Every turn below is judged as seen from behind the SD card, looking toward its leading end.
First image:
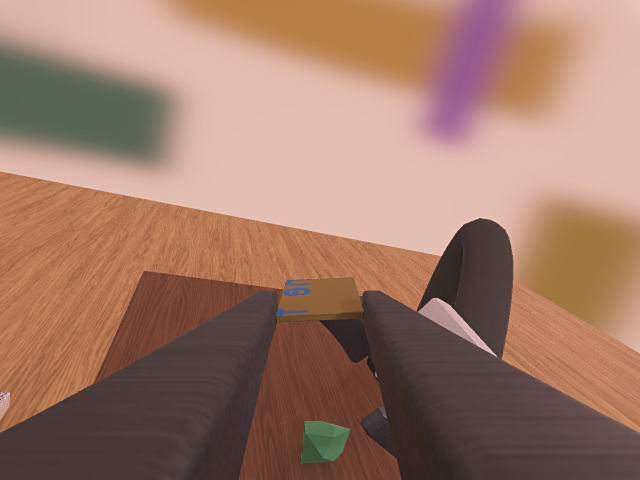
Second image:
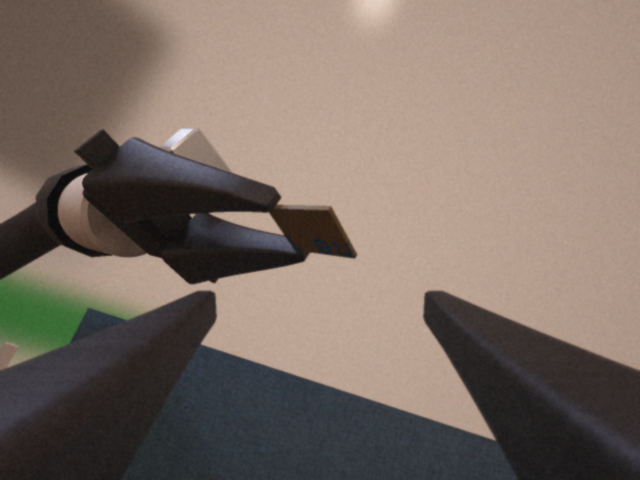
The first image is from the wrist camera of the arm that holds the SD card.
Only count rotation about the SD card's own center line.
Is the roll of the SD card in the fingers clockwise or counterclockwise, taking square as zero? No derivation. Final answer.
counterclockwise

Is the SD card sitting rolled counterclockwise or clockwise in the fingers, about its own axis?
counterclockwise

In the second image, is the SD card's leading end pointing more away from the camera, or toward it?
toward
